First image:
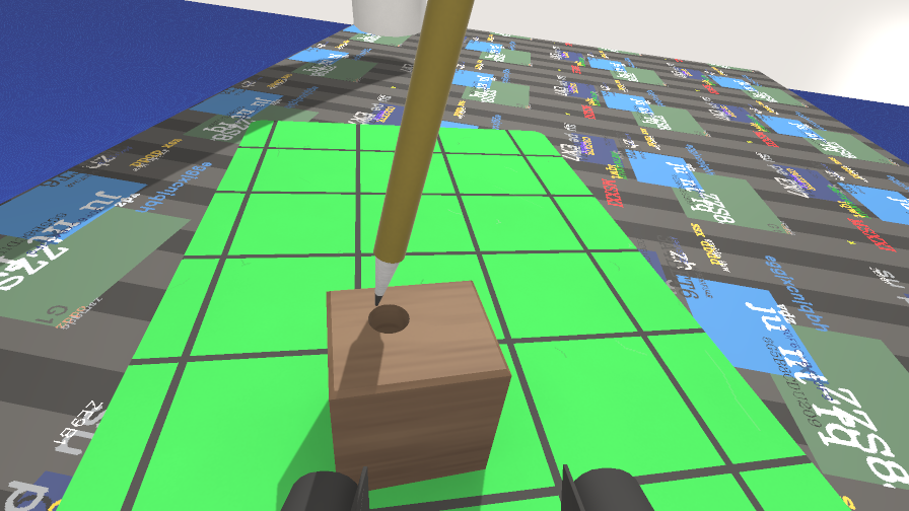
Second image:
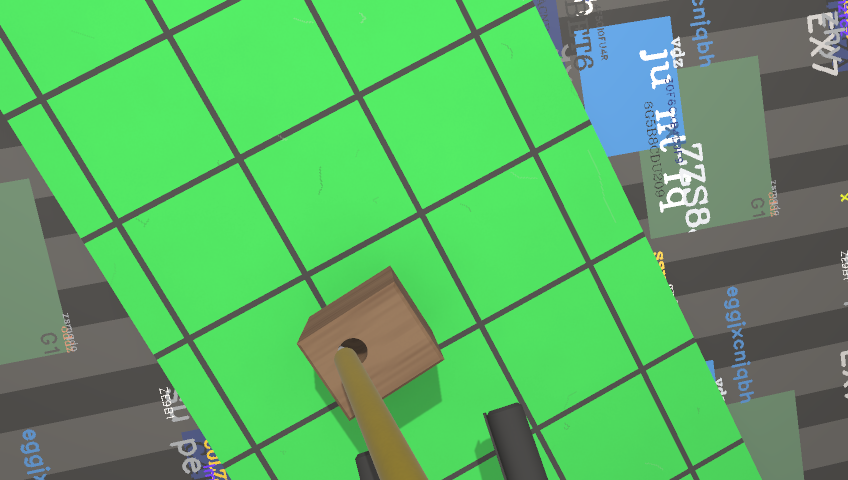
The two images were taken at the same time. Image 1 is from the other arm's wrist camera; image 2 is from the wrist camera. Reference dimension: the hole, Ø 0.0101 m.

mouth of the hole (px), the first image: (389, 318)
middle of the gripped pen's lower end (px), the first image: (376, 305)
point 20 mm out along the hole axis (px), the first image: (390, 252)
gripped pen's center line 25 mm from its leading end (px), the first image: (396, 224)
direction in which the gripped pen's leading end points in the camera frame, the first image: [-0.27, 0.77, 0.58]
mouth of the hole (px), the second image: (353, 352)
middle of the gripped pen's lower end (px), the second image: (339, 346)
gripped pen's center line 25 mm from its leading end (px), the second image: (348, 365)
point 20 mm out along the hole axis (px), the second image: (351, 371)
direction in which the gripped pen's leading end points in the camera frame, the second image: [-0.26, -0.04, 0.97]
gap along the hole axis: 1 mm
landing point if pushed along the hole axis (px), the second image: (340, 346)
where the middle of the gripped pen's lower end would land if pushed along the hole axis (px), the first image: (376, 307)
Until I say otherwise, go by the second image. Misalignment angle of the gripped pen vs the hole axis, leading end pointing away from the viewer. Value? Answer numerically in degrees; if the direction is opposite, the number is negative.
4
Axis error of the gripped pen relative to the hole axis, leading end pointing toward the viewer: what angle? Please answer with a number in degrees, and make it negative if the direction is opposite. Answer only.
-4
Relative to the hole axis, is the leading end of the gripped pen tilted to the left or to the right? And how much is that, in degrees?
9° left
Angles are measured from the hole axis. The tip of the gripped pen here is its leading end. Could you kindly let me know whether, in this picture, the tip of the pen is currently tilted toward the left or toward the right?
The tip is tilted toward the left.
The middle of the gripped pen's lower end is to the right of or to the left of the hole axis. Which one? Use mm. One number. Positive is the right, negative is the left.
-5
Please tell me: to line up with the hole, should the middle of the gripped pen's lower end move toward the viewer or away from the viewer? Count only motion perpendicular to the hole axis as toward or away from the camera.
away
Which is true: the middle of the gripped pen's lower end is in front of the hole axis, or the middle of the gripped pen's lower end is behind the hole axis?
in front
